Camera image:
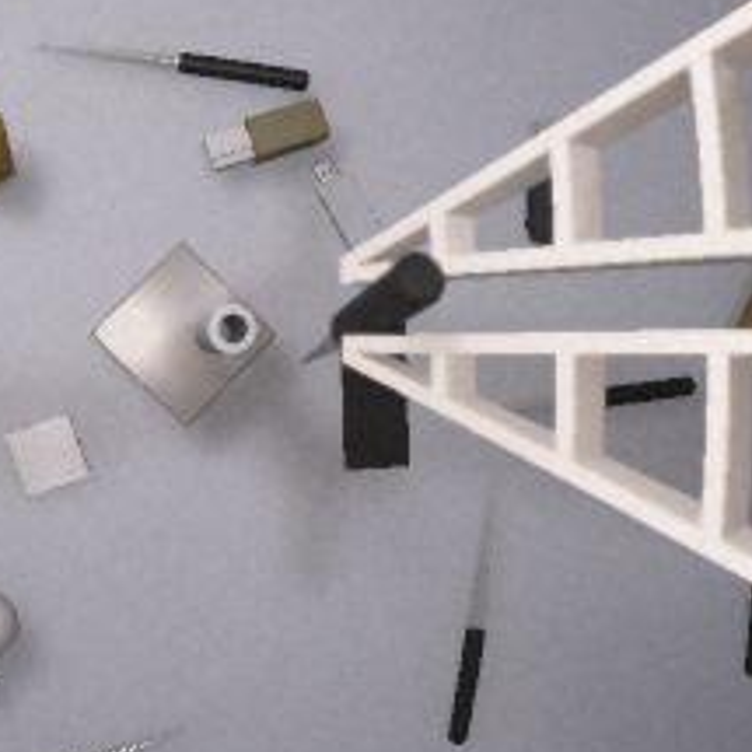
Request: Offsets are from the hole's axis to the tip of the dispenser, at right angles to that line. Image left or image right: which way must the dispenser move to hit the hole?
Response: Image left

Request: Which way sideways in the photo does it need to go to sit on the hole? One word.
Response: left

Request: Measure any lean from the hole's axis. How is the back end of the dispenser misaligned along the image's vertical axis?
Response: Tilted up

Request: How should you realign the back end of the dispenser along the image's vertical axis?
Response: Tilt it down

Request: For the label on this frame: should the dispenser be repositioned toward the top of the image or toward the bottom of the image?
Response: Top

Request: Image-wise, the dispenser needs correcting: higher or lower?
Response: Higher

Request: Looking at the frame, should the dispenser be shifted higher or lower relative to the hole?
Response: Higher
